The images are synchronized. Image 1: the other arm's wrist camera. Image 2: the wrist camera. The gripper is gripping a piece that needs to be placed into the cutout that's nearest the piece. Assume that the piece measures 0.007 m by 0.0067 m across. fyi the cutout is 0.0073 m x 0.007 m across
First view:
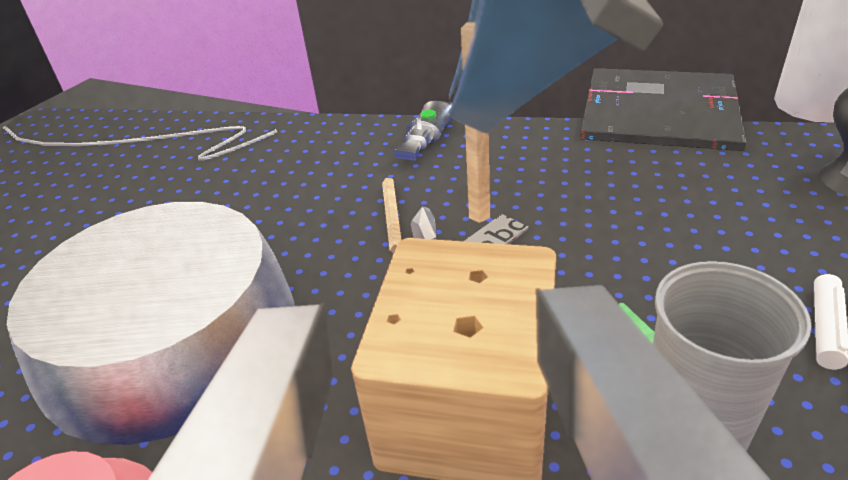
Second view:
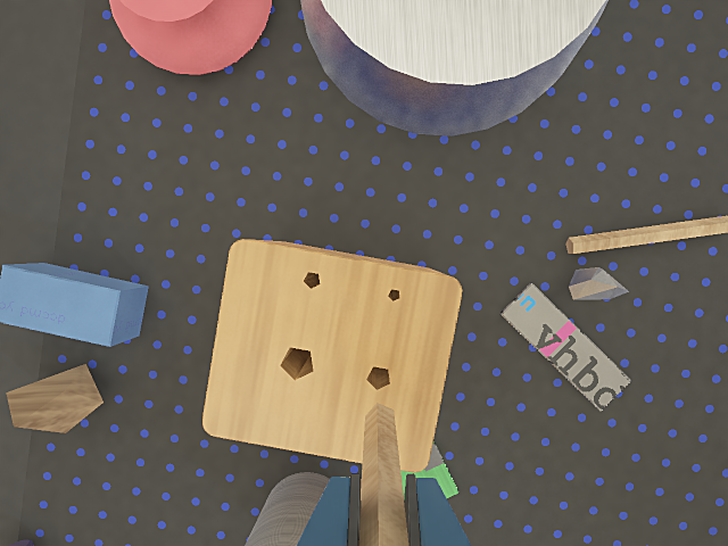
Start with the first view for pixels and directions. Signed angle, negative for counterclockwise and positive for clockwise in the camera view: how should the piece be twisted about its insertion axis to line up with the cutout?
-12.7°
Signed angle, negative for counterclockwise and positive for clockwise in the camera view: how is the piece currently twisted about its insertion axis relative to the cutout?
12.7°
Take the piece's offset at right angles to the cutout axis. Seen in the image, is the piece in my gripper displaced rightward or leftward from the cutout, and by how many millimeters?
Rightward, 1.3 mm
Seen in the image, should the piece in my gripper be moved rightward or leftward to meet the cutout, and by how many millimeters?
Leftward, 1.3 mm
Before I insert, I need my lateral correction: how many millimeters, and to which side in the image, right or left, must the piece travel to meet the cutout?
1.3 mm, left
